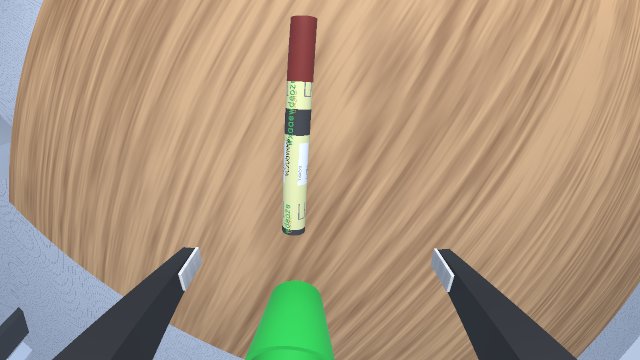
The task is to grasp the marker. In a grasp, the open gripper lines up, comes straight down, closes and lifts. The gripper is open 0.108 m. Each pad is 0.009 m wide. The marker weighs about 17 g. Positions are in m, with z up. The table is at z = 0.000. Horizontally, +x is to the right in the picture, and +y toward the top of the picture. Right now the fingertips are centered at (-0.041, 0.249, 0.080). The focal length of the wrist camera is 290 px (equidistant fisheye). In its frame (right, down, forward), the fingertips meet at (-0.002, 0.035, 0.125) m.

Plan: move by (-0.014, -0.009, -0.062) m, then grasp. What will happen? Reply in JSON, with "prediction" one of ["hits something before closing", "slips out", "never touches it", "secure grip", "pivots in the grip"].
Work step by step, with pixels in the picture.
Open fingertips: (215, 215) and (377, 217)
Their height above the table: 0.018 m
Way in: clear.
Between the pads: nothing. They close 0.002 m short of it.
Answer: {"prediction": "never touches it"}
